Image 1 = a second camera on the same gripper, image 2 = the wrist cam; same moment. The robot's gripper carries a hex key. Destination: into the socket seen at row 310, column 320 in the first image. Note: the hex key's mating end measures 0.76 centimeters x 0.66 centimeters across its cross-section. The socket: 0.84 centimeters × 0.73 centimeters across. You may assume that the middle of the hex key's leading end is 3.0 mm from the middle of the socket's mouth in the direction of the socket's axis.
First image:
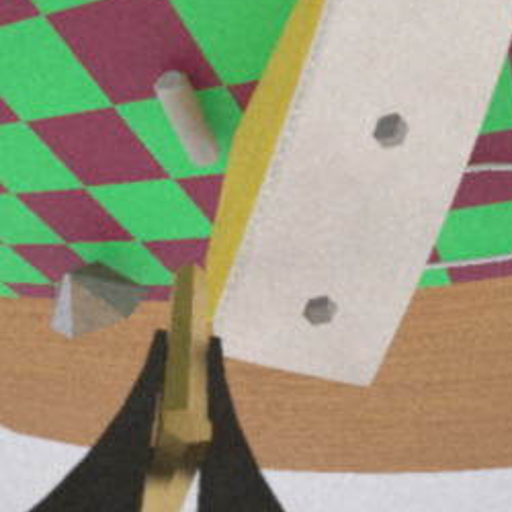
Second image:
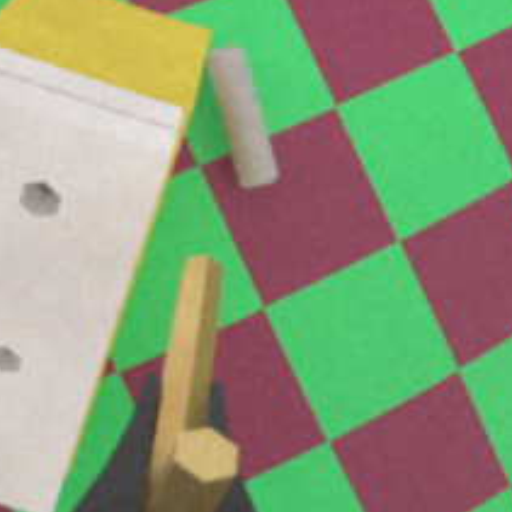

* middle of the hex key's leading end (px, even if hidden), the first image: (189, 276)
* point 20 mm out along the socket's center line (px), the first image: (335, 357)
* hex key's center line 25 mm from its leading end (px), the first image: (186, 336)
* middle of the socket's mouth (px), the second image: (39, 199)
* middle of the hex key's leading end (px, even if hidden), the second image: (202, 269)
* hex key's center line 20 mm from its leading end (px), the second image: (191, 347)
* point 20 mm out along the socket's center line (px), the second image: (6, 268)
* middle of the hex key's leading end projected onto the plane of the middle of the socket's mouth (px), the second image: (204, 258)
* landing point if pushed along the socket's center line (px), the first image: (189, 270)
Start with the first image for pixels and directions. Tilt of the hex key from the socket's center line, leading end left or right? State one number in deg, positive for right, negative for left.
0
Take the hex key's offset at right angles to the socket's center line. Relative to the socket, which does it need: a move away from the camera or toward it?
away
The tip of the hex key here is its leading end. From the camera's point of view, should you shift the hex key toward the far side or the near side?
The far side
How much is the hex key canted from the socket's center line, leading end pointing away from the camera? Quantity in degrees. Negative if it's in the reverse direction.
0
